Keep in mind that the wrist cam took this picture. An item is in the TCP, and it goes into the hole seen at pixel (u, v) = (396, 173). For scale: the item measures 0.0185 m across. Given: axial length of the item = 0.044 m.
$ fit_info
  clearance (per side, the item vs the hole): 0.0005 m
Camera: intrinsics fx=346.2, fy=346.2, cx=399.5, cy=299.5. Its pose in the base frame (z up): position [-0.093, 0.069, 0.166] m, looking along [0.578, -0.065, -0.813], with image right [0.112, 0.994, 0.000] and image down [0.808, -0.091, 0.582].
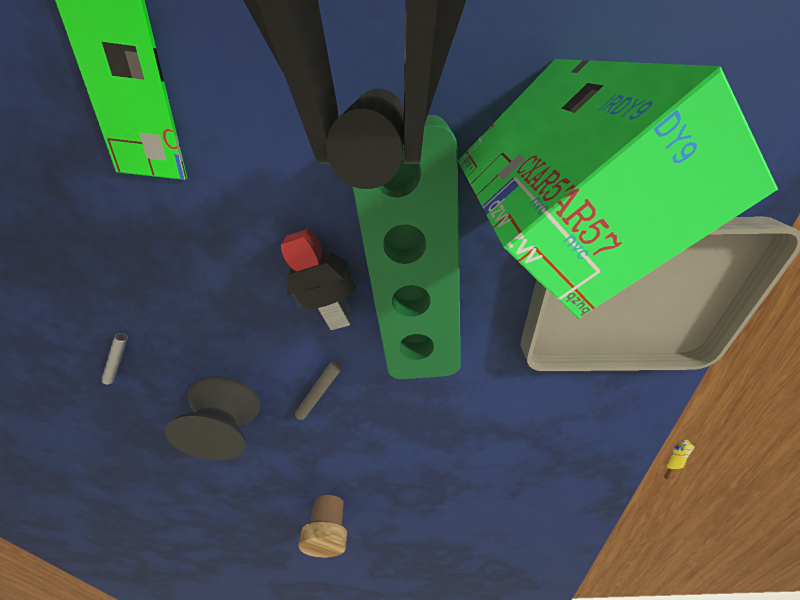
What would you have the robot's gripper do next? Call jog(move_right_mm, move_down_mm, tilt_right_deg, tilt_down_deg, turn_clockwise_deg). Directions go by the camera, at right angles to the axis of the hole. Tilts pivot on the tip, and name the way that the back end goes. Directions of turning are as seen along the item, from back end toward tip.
jog(5.7, 20.0, 2, -1, 0)

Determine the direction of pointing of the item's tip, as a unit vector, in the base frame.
[-0.01, 0.04, -1.00]

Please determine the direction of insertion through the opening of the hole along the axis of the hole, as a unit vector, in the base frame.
[0.00, 0.00, -1.00]

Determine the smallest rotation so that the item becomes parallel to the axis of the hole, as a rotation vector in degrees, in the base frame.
[-2, -1, 0]

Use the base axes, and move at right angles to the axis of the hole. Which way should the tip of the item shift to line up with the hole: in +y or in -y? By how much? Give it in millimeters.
+y, 3 mm

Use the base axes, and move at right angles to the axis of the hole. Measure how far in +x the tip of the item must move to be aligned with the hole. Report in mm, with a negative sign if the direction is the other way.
+20

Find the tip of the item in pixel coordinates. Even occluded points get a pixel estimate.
(379, 119)

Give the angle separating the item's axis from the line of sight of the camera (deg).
10 deg

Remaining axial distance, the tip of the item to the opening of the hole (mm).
7 mm

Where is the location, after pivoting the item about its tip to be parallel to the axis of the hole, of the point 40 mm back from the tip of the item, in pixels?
(371, 144)

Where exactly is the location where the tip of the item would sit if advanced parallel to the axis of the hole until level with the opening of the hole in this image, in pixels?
(380, 116)
